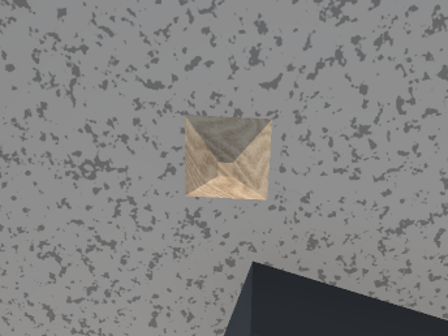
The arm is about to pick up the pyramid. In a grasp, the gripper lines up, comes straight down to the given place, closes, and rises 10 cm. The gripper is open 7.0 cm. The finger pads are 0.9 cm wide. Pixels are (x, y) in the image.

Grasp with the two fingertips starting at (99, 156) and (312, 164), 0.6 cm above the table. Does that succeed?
No.
